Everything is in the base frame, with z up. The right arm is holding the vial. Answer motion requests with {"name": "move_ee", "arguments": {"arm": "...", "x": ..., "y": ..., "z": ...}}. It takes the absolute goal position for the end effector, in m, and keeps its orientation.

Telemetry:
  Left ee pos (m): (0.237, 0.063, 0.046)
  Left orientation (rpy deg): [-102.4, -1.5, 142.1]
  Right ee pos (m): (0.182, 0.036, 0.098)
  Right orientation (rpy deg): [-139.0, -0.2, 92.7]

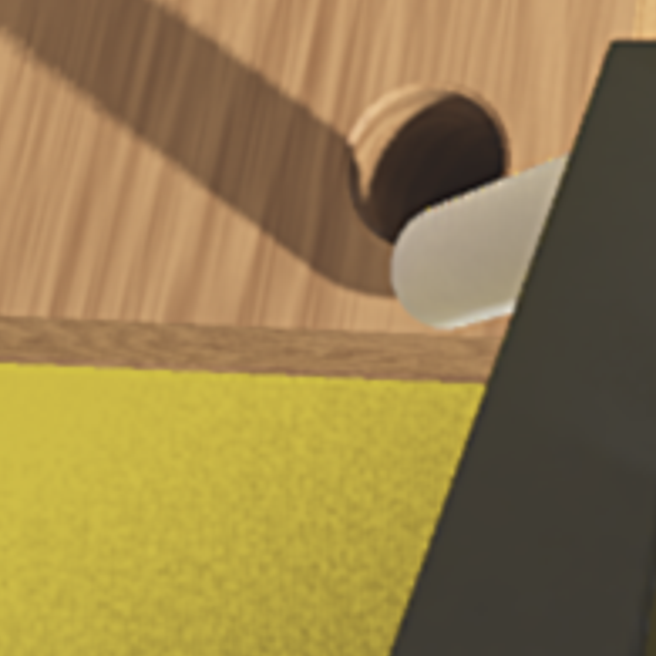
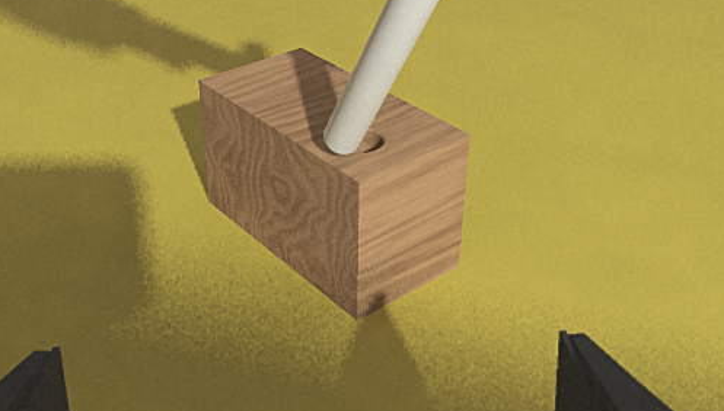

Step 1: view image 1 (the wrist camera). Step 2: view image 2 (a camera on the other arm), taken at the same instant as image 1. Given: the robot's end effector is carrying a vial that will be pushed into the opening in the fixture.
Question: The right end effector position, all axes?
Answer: (0.182, 0.036, 0.098)

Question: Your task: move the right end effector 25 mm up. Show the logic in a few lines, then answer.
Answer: Now at (0.182, 0.036, 0.098)
Move by (0.000, 0.000, 0.025)
x: 0.182 + 0.000 = 0.182
y: 0.036 + 0.000 = 0.036
z: 0.098 + 0.025 = 0.123
Answer: {"name": "move_ee", "arguments": {"arm": "right", "x": 0.182, "y": 0.036, "z": 0.123}}
